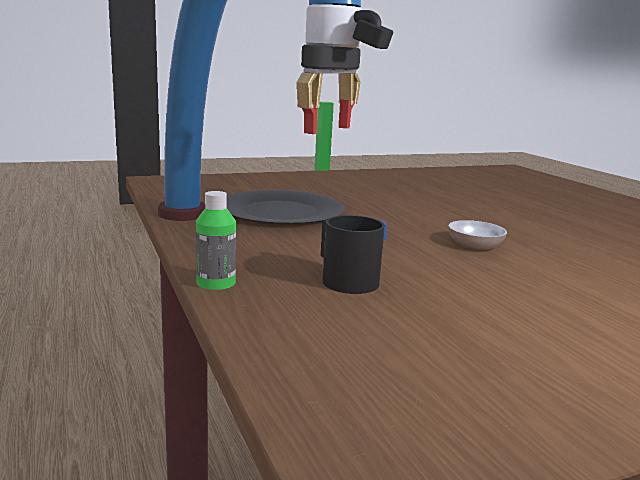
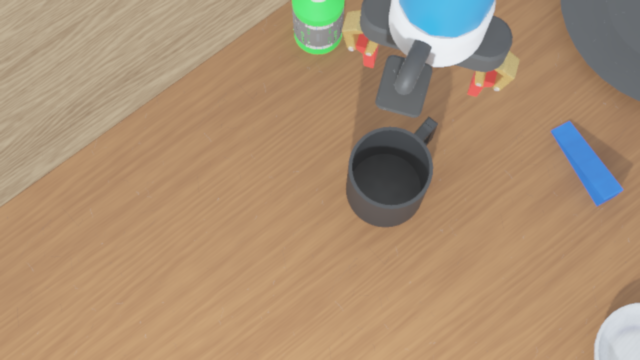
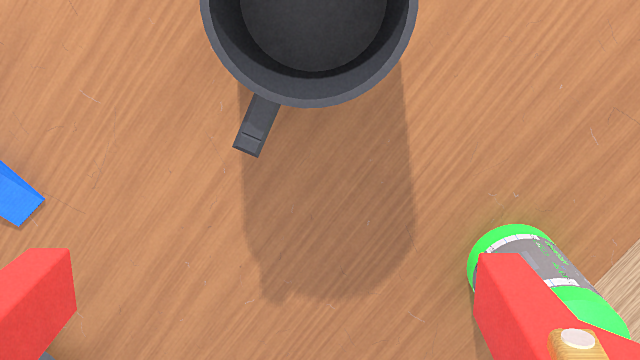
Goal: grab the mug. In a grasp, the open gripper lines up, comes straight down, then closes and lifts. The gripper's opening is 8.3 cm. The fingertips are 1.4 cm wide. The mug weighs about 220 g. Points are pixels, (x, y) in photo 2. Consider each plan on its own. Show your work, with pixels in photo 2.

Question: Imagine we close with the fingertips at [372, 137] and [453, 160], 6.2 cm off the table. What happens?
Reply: Way in: a finger hits the mug at [371, 135].
Answer: A finger hits the mug on the way in.

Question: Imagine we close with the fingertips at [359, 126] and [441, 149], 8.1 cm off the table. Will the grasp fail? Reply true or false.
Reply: Way in: clear.
The fingers overlap it by 0.7 cm from their tips.
They meet a corner or a slope.
That's too steep for friction to hold.
Answer: true
